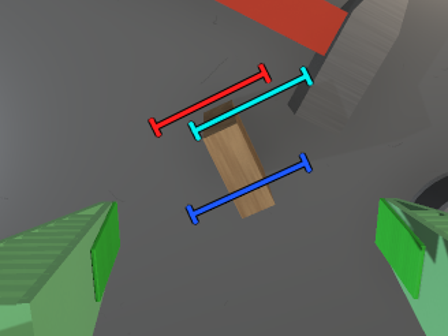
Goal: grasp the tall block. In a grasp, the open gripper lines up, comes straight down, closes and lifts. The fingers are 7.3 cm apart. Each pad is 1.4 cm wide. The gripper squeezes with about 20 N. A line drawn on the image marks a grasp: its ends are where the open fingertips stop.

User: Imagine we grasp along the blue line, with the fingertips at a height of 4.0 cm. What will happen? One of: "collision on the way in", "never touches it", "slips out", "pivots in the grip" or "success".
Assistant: success
